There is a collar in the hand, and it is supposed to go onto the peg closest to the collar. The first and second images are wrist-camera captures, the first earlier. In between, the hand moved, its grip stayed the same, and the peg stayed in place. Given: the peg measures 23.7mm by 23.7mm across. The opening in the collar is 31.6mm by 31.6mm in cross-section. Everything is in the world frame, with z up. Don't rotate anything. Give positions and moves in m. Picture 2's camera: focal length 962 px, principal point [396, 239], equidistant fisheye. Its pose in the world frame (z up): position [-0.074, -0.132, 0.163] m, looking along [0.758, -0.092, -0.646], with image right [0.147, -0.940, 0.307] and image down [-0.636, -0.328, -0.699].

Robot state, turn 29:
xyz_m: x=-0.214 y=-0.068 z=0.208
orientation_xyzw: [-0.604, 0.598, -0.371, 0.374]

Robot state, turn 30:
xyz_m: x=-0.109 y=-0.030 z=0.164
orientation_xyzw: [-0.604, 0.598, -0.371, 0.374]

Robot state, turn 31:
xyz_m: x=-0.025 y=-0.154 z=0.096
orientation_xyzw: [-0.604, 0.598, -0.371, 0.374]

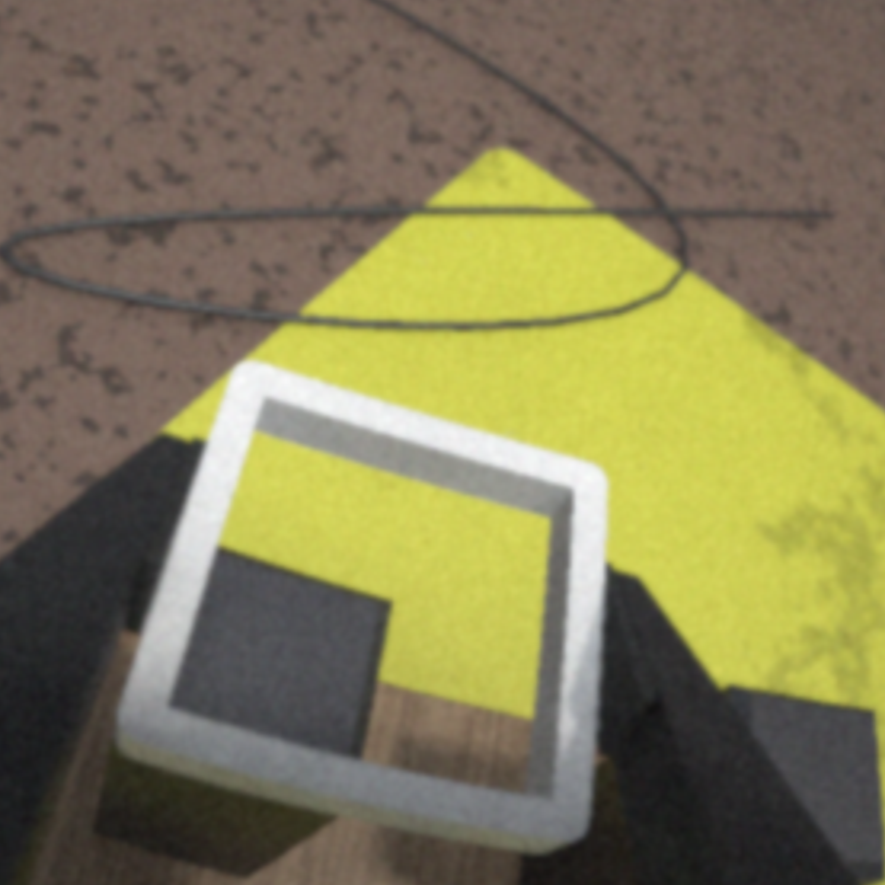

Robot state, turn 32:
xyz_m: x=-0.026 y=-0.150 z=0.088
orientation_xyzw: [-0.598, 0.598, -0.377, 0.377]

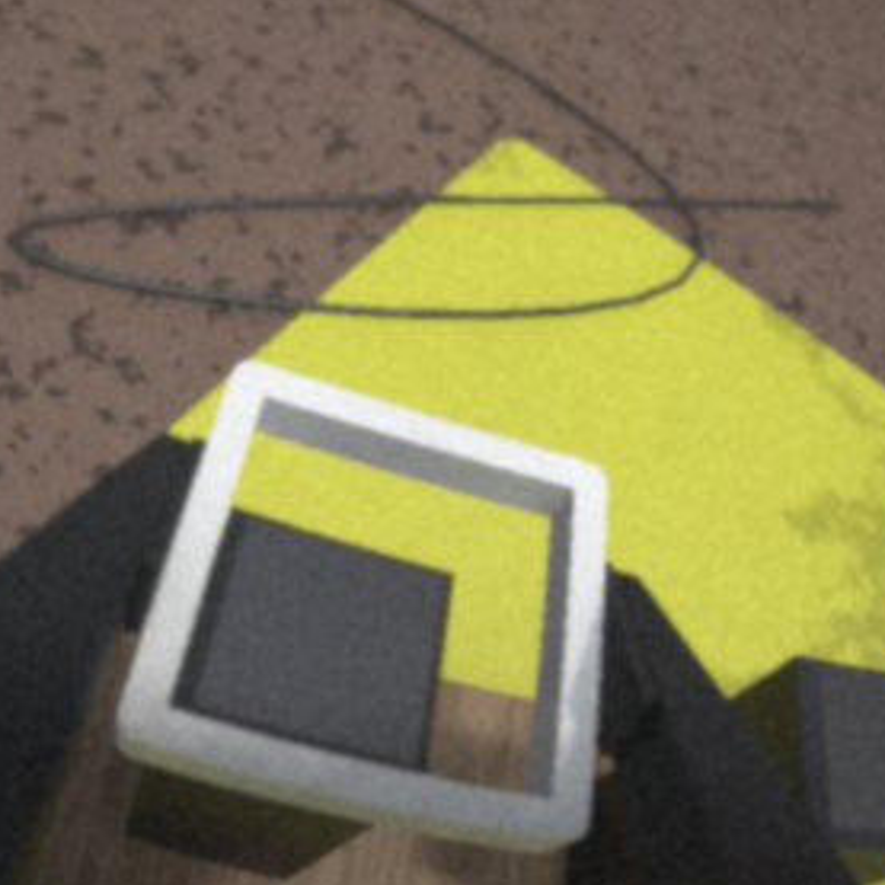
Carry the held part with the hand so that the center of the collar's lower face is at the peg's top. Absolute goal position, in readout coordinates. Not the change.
x=-0.028 y=-0.146 z=0.085
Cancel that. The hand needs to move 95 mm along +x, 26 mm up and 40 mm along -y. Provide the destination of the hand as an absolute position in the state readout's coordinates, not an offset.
x=0.069 y=-0.190 z=0.114
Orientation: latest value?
[-0.598, 0.598, -0.377, 0.377]
